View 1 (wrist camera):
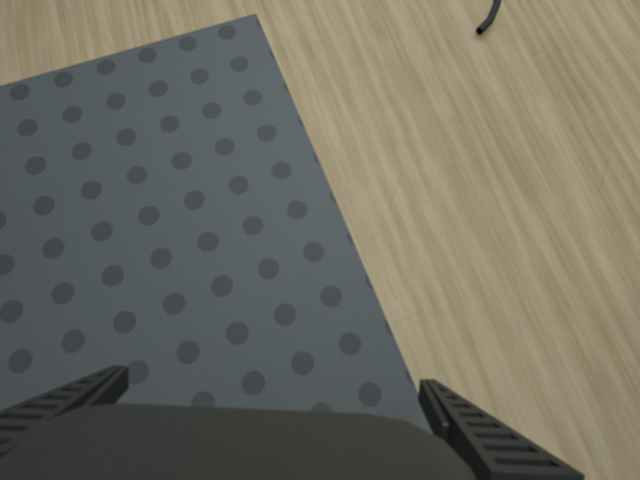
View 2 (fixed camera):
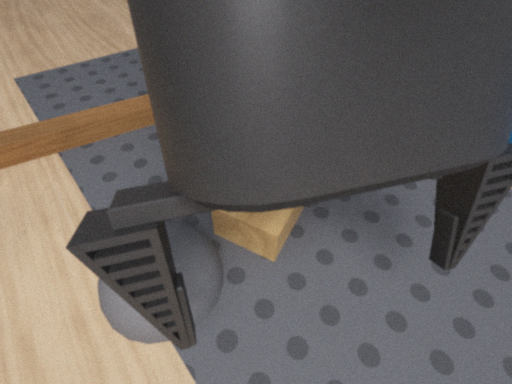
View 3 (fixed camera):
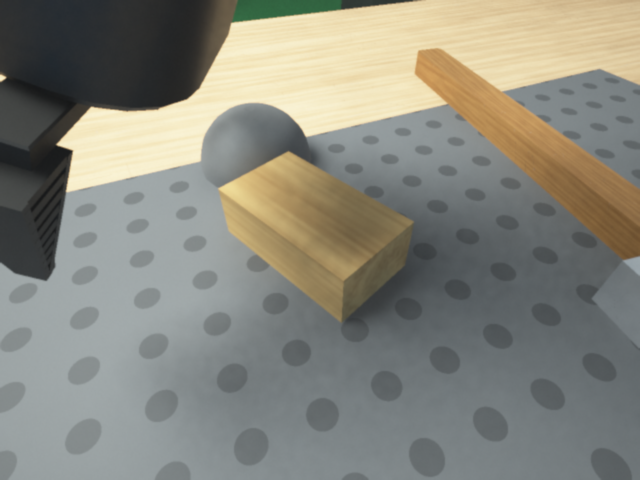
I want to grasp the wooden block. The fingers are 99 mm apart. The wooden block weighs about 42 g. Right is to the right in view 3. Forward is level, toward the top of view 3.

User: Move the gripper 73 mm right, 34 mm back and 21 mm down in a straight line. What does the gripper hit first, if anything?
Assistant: The wooden block
